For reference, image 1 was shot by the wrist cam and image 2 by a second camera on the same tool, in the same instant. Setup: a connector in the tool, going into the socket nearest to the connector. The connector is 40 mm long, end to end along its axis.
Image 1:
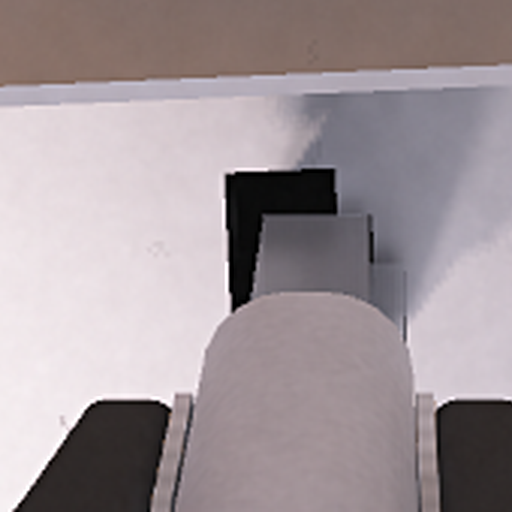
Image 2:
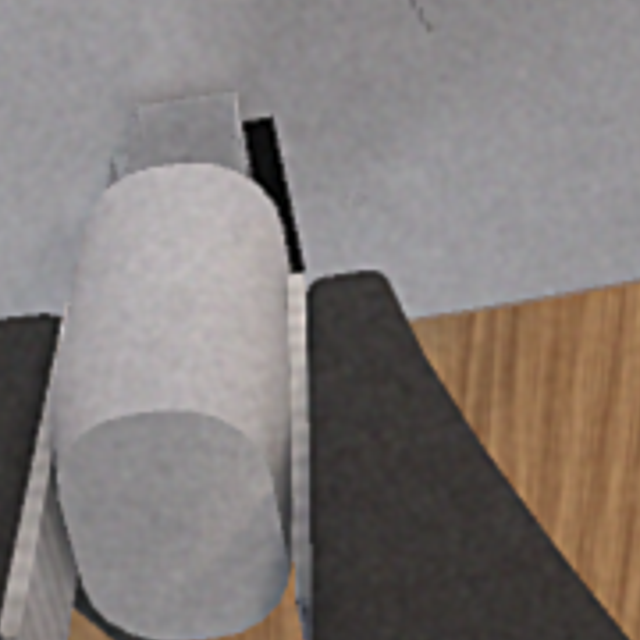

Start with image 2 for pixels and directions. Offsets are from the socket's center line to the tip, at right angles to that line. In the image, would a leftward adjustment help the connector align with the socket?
No

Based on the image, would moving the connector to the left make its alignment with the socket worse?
Yes

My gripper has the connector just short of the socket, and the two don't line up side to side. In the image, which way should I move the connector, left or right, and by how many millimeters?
Right, 3 mm

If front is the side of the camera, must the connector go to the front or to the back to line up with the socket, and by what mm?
To the back, 2 mm.

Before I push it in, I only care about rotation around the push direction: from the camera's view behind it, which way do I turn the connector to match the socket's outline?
Counterclockwise

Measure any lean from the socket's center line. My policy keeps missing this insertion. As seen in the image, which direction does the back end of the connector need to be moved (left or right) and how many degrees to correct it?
Left, 2 degrees
